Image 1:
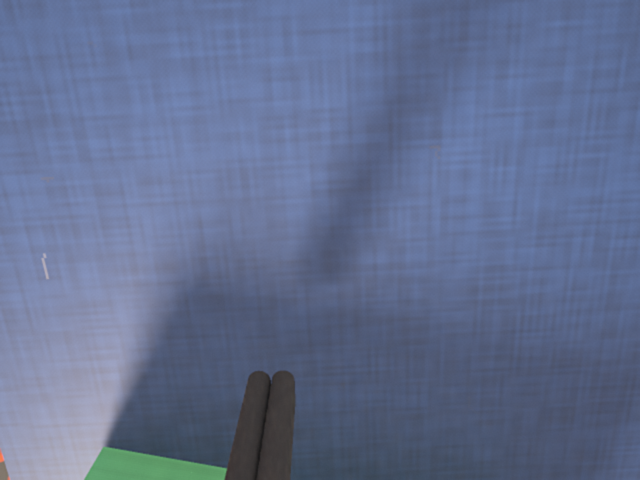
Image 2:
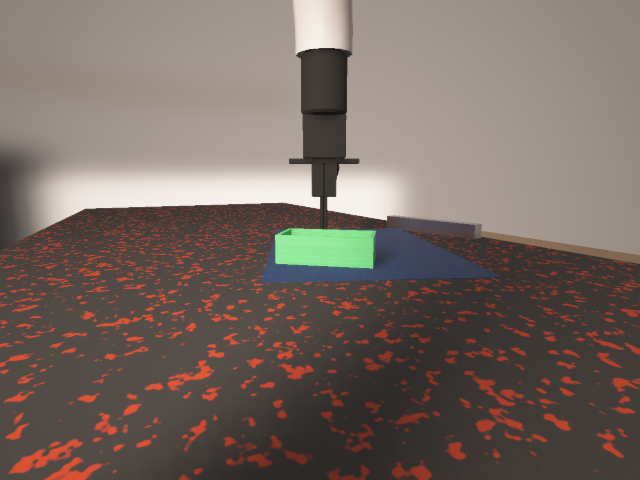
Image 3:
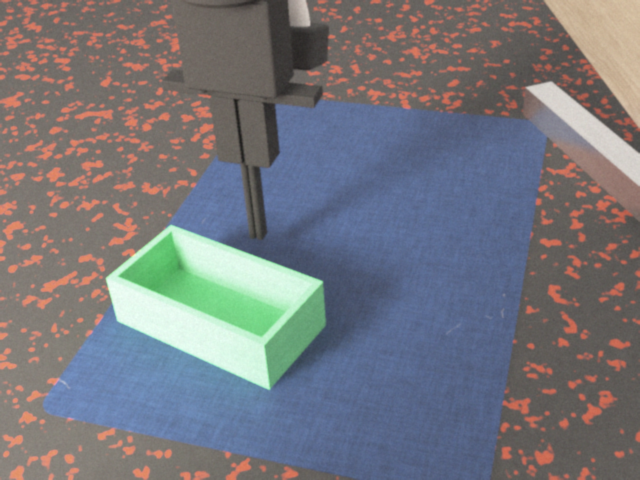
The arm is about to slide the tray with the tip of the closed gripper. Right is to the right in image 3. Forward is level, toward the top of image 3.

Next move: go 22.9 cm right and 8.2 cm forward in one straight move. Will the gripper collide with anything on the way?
Yes
